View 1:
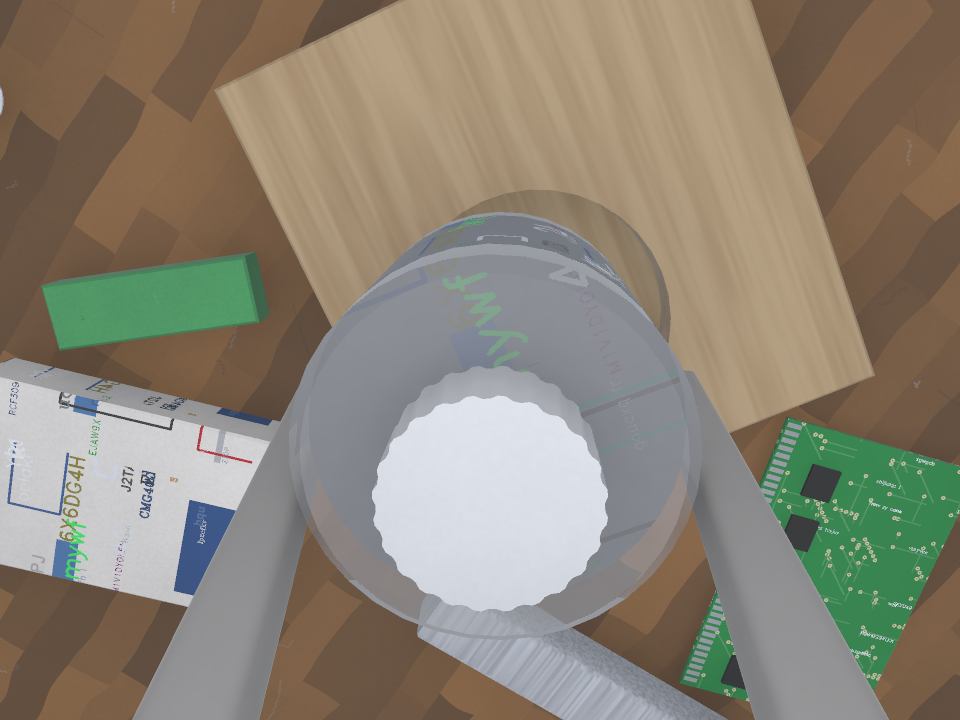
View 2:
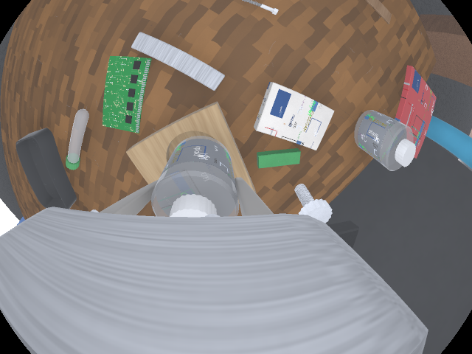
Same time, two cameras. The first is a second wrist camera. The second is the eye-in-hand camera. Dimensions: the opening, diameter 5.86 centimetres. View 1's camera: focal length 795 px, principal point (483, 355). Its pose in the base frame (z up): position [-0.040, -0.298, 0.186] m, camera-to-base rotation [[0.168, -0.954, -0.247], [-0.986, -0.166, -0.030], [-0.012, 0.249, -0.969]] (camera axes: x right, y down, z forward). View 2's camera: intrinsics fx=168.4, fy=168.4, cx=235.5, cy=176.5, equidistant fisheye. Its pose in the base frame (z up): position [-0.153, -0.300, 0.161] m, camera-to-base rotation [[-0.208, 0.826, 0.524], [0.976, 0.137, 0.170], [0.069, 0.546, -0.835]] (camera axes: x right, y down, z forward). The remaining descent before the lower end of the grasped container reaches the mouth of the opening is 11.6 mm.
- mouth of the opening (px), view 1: (536, 326)
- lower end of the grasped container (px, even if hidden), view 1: (502, 346)
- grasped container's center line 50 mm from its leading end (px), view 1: (495, 434)
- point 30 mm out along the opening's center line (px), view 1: (544, 361)
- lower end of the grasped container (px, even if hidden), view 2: (201, 163)
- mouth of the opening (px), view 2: (194, 159)
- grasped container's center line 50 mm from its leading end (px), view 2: (195, 199)
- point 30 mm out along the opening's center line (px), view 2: (189, 176)
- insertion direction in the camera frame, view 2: [-0.07, -0.55, 0.83]
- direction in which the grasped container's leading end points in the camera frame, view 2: [-0.10, -0.53, 0.84]
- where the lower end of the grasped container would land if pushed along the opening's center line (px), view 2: (202, 158)
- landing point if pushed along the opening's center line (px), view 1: (501, 333)
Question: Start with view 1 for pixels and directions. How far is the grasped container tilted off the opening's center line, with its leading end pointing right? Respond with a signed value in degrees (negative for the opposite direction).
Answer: 1.8
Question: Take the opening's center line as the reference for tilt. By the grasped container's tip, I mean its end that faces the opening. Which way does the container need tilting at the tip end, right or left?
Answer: Left
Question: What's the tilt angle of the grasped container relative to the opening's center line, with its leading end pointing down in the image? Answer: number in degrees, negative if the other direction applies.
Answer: -1.0
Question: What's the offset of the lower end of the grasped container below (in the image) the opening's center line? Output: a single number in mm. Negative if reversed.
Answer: 2
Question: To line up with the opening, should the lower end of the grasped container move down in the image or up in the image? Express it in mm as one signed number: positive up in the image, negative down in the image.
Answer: 2
